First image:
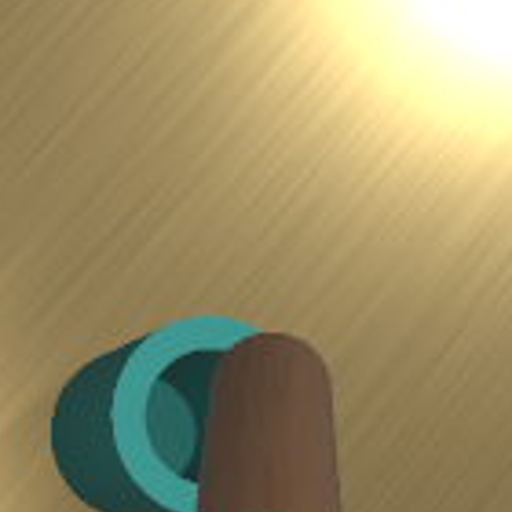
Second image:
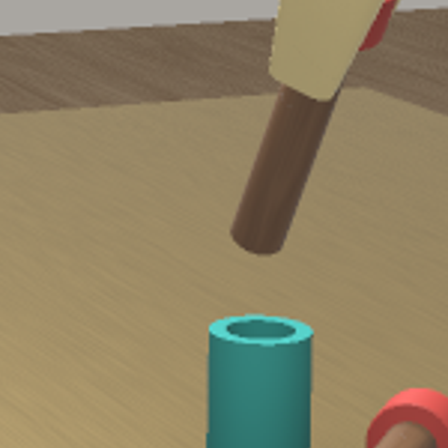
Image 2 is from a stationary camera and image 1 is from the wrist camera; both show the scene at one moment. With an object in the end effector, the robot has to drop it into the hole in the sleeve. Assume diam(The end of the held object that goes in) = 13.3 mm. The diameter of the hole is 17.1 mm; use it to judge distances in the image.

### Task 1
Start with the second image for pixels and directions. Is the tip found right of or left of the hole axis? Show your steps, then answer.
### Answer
Tip at (256, 236), hole at (260, 329)
Gap along the axis ≈ 23.0 mm
Pushed straight in, it lands at (254, 328)
Its miss has a component of 5.8 px left
Scale that way ≈ 4.13 px/mm
Offset = 5.8 / 4.13 = 1.4 mm
Final answer: Left
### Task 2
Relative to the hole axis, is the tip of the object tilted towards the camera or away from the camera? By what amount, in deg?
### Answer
Away, 25°
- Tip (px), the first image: (271, 389)
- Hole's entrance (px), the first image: (212, 417)
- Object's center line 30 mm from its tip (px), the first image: (269, 489)
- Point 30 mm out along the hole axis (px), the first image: (288, 400)
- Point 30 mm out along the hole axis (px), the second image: (263, 209)
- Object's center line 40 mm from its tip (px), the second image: (303, 109)
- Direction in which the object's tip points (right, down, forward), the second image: [-0.19, 0.78, 0.59]
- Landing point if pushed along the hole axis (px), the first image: (215, 403)
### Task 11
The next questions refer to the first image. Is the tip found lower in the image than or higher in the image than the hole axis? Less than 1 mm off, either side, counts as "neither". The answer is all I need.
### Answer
Higher
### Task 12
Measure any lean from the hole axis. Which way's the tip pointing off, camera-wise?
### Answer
Away from the camera.
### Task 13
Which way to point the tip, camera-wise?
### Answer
Toward the camera.
